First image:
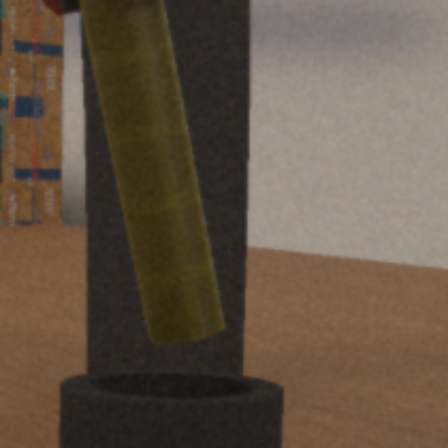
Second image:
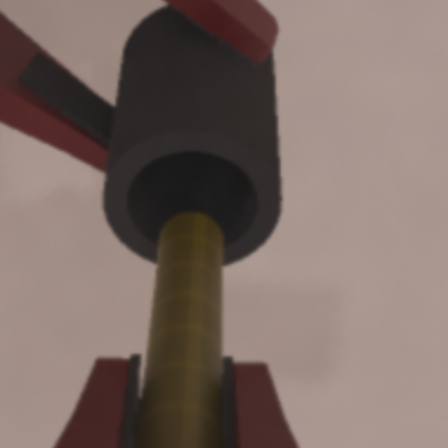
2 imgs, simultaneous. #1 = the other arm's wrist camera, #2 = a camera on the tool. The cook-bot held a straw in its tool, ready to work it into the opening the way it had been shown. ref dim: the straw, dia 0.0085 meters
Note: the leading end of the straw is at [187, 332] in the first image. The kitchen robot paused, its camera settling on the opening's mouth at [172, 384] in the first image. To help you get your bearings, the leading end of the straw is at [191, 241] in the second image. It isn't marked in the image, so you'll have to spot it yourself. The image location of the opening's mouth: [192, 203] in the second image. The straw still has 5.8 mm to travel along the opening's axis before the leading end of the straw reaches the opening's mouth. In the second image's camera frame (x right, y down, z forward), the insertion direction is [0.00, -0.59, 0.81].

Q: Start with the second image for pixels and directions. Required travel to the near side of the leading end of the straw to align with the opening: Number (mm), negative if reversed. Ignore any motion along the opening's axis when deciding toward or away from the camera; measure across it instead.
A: 1.8
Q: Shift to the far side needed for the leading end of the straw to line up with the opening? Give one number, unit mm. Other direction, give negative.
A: -1.8
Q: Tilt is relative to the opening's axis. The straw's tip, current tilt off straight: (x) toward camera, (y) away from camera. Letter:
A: y
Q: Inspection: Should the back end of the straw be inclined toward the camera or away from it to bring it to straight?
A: The back end should be inclined 15° away from the camera.
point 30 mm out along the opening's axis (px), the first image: [179, 108]
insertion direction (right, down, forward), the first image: [-0.03, 0.99, 0.10]
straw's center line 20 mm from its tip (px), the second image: [187, 314]
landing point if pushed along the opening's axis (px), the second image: [192, 214]
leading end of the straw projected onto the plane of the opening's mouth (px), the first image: [185, 383]
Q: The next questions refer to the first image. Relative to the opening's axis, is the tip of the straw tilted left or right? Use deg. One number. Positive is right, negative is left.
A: 13
